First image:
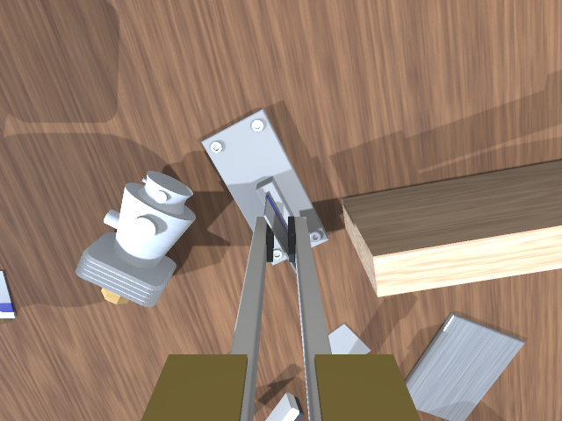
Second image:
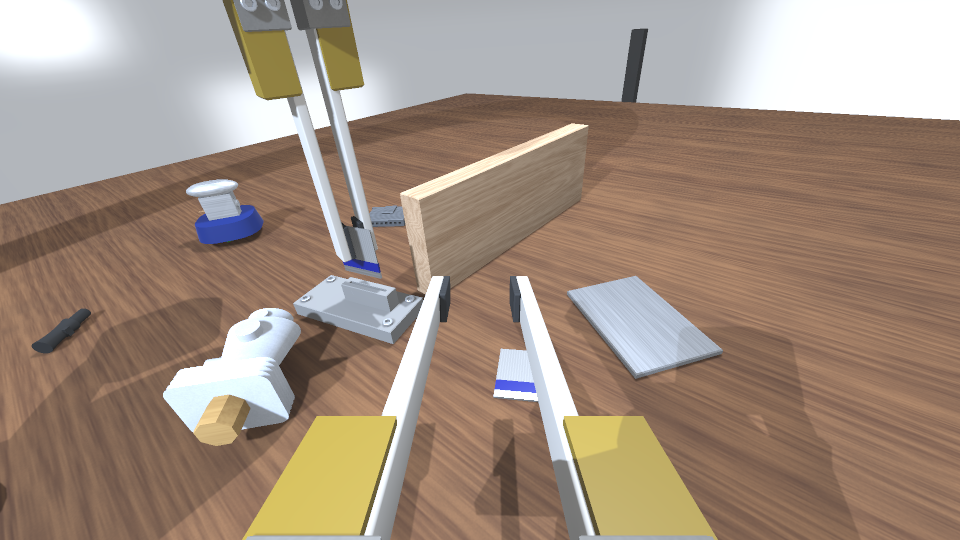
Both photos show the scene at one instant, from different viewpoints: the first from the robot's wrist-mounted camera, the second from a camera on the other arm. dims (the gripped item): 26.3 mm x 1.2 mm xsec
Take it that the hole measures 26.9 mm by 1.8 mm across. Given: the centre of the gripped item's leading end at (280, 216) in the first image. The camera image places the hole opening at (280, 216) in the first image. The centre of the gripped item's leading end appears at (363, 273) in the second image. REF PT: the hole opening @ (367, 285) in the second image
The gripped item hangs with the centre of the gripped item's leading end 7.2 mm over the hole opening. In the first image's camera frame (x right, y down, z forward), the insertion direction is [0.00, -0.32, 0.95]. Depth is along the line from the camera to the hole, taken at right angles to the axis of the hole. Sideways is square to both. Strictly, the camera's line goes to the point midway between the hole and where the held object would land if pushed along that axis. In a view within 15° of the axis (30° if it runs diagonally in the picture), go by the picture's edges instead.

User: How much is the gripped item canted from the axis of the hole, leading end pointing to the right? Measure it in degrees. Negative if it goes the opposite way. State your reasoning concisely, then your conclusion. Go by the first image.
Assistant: Leading end at (280, 216)
30 mm back along its center line: (280, 244)
If it were straight, that would be at (280, 244)
The difference has a component of 0.0 px to the right
At about 2.67 px/mm, that's 0.0 / 2.67 = 0.0 mm
Its rear end leans asin(0.0 / 30) = 0° that way
Final answer: 0
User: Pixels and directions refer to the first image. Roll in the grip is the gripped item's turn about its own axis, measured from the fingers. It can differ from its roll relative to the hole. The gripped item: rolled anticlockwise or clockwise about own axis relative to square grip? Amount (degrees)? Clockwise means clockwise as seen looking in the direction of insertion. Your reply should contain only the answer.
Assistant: anticlockwise, 27°
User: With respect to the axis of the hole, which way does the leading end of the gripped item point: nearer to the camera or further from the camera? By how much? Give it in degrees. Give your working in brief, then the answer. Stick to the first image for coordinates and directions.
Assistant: If it were straight, the gripped item would be seen about 20° from end-on
It's seen about 20° from end-on
Its rear end leans 20 - 20 = 0°
Final answer: 0°
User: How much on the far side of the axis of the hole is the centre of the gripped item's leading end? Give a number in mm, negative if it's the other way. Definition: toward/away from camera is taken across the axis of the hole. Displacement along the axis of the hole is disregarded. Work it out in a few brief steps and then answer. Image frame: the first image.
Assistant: The first image: leading end at (280, 216), hole at (280, 216)
The second image: leading end at (363, 273), hole at (367, 285)
Let g be the gap along the axis, d the offset away from the first image's camera, and s the offset to the right in the first image
s ≈ 0.2 mm
In the first image it looks 0.2 mm out along the axis: 0.34 g + 0.94 d = 0.2
In the second image it looks 7.4 mm out along the axis: 0.84 g - 0.52 d + 0.15 s = 7.4
Solving: g = 7.3 mm, d = -2.4 mm
Final answer: -2.4
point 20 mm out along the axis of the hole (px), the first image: (280, 232)
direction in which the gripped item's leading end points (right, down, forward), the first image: [0.00, -0.32, 0.95]
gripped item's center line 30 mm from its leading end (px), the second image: (350, 228)
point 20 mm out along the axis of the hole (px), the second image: (359, 257)
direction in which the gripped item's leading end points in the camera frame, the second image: [0.06, 0.83, 0.55]
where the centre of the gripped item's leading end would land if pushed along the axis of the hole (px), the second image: (366, 283)
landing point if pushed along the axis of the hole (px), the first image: (280, 211)
